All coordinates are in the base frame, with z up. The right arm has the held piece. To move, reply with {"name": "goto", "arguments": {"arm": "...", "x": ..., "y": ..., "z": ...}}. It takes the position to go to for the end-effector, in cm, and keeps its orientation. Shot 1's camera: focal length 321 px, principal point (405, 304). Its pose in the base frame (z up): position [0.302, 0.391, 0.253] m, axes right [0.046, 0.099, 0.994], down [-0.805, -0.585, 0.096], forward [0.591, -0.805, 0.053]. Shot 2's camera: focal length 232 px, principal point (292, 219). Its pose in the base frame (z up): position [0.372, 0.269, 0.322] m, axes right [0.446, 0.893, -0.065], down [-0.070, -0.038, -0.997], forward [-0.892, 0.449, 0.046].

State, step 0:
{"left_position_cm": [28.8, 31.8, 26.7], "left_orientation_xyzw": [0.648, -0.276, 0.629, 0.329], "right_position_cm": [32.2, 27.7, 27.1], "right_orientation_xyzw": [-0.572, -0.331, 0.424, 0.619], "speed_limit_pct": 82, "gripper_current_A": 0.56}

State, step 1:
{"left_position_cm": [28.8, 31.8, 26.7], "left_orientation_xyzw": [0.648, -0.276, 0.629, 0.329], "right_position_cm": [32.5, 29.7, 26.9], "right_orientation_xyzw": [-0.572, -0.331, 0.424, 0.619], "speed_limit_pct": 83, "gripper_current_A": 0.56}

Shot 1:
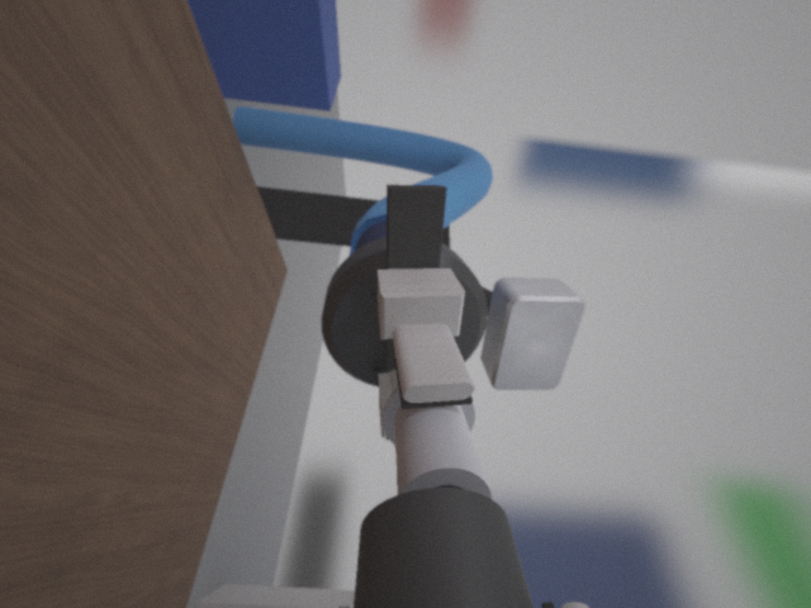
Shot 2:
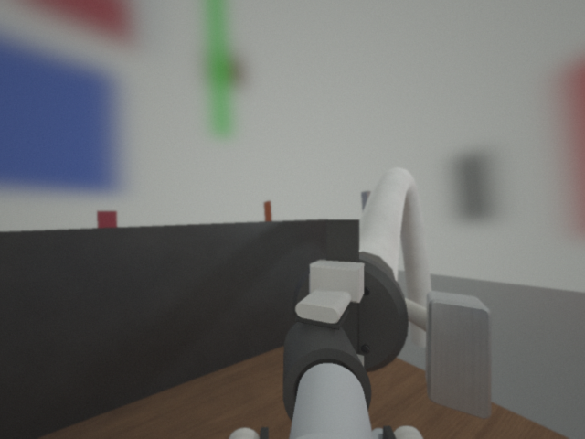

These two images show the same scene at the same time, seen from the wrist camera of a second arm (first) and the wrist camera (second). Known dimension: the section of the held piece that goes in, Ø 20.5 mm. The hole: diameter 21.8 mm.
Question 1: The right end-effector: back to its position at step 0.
{"name": "goto", "arguments": {"arm": "right", "x": 32.2, "y": 27.7, "z": 27.1}}
